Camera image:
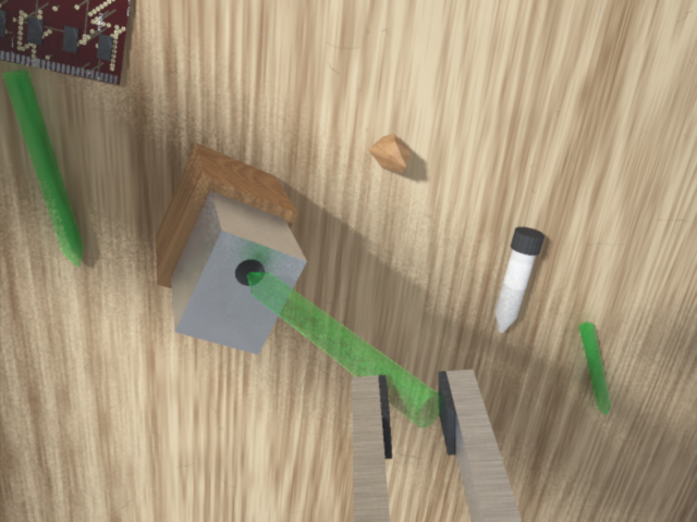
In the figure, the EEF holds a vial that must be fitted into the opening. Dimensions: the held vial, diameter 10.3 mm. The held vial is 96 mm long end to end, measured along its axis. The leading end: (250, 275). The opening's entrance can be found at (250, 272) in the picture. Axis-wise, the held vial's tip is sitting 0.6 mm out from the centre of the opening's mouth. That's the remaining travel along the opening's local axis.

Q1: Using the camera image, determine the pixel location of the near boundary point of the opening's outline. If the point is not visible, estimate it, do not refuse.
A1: (245, 260)

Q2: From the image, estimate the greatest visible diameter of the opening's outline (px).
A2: 30 px

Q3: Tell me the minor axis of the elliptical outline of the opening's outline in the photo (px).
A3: 26 px

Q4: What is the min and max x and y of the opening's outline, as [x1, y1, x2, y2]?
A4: [234, 259, 264, 285]

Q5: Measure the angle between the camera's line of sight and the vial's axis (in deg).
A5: 39°

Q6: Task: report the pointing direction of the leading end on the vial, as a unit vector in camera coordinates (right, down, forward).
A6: [-0.62, -0.37, 0.70]

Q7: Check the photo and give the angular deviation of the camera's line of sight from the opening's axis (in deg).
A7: 28°

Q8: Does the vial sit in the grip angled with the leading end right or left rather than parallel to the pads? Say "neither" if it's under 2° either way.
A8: Left

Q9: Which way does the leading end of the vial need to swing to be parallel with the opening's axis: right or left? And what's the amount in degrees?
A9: Right, 21°

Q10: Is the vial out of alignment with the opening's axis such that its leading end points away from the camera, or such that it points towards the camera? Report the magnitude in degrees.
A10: Towards, 6°

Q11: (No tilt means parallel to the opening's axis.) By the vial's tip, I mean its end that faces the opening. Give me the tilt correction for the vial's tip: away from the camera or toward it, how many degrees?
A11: Away from the camera, 6°
